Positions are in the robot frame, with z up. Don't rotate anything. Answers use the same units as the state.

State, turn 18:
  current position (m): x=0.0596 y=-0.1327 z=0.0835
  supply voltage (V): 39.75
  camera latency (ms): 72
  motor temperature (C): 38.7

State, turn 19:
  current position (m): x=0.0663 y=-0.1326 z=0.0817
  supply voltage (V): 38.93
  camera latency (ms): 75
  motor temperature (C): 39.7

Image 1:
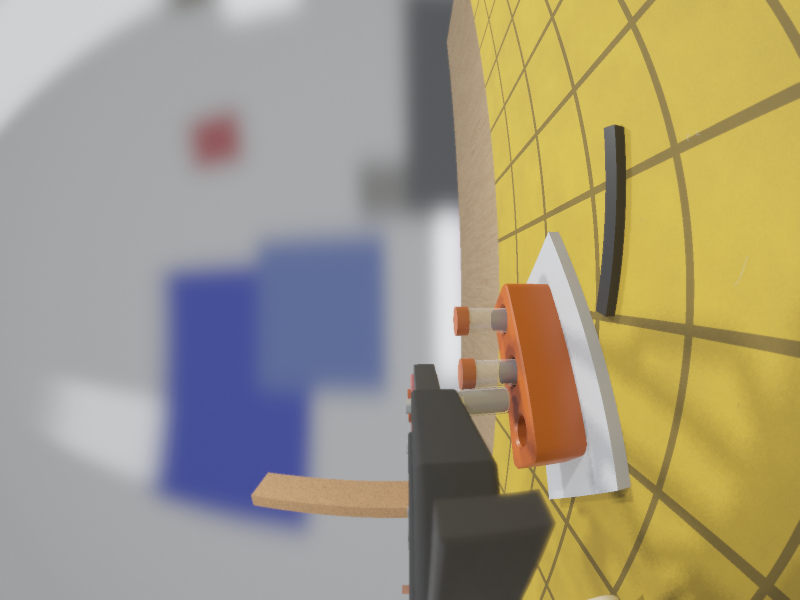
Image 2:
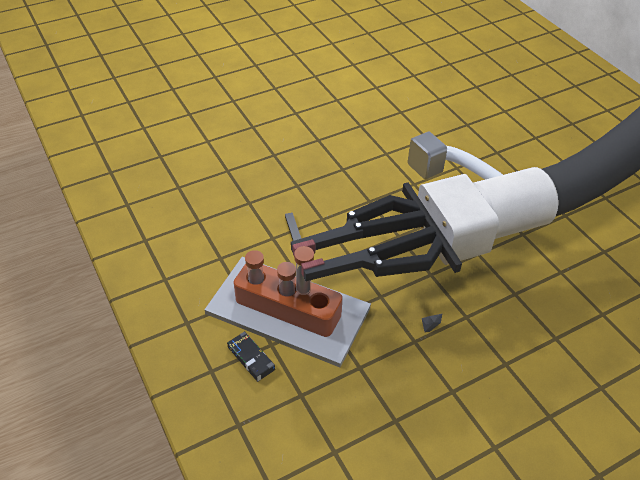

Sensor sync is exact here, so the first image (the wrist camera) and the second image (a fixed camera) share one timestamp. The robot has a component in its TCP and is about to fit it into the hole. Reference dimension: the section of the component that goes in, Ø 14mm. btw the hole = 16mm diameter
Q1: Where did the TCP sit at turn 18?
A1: x=0.0596 y=-0.1327 z=0.0835
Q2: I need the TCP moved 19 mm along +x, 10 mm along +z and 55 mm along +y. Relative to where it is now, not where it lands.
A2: x=0.0190 y=0.0550 z=0.0100
